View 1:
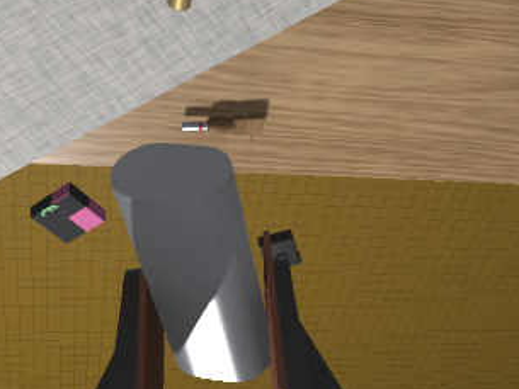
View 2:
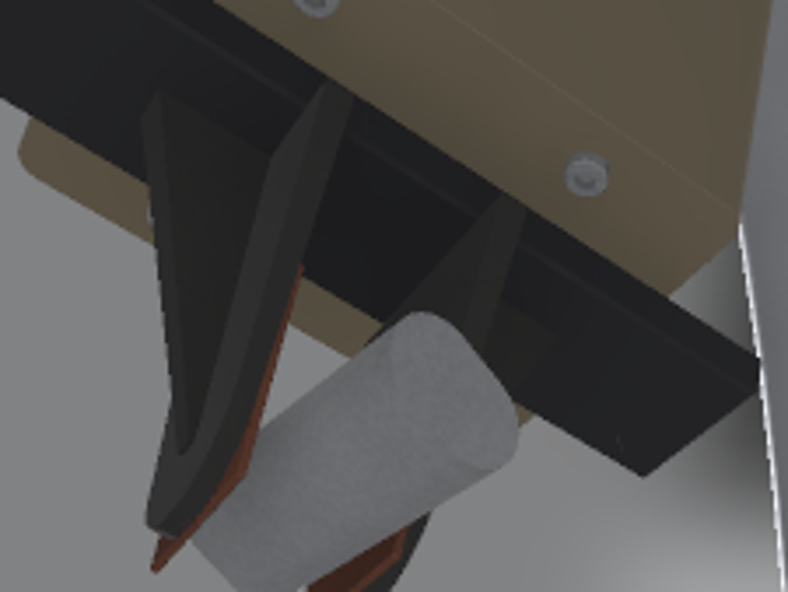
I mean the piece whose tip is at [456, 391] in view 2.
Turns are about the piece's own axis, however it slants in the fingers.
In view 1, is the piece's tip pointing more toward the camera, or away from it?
toward
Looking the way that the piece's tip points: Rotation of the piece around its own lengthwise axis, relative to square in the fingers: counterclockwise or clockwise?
counterclockwise
